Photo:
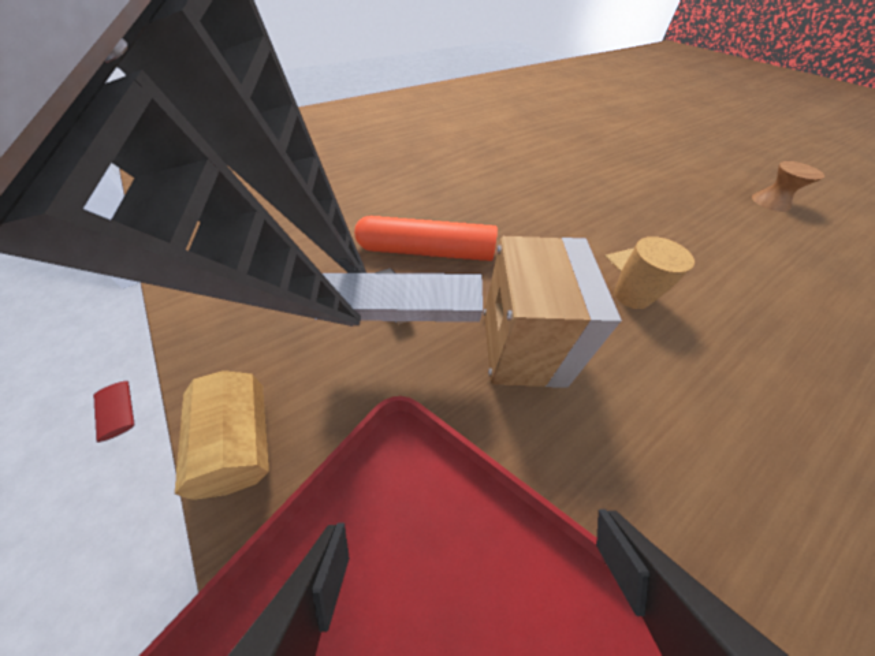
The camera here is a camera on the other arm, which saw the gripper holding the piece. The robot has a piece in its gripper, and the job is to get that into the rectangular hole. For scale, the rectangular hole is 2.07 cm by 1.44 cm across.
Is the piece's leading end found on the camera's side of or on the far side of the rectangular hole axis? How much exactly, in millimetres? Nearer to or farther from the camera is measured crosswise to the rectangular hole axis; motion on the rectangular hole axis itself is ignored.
Hard to tell from this view: somewhere between 17.0 mm to the camera's side and 2.0 mm to the camera's side. A closer look or another angle would help.

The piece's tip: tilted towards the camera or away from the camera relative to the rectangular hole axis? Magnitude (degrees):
towards, 2 degrees

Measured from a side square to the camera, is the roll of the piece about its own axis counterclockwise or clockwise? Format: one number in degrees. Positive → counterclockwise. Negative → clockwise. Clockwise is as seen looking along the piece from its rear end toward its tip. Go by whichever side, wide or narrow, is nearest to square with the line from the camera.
29

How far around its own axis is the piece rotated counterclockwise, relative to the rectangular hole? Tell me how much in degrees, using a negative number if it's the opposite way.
-14
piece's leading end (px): [480, 298]
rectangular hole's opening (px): [499, 308]
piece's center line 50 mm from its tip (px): [385, 297]
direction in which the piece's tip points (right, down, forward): [1.00, 0.01, -0.02]
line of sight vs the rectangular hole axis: 78 degrees
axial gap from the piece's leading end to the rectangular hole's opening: 11.9 mm
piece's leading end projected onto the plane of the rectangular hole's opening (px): [503, 299]
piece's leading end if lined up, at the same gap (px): [477, 307]
